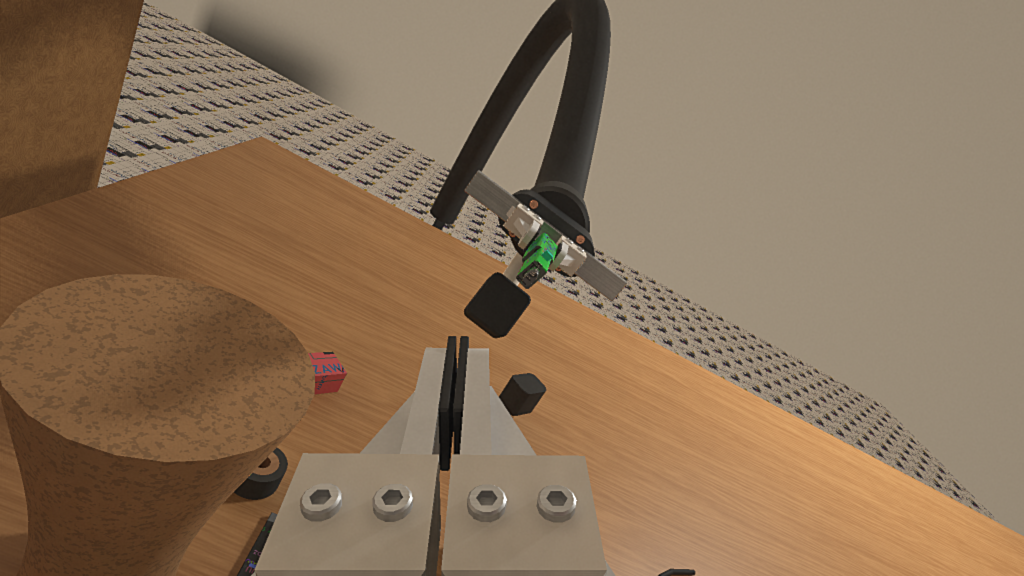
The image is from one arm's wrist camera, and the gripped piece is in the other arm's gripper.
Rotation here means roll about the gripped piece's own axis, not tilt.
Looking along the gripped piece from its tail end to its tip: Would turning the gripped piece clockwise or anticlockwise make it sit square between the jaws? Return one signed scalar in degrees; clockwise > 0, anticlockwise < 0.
11
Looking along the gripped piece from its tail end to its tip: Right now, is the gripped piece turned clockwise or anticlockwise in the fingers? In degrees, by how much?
anticlockwise, 11°
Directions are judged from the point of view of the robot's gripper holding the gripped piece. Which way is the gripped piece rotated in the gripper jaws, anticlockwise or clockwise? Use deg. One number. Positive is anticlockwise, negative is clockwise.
11
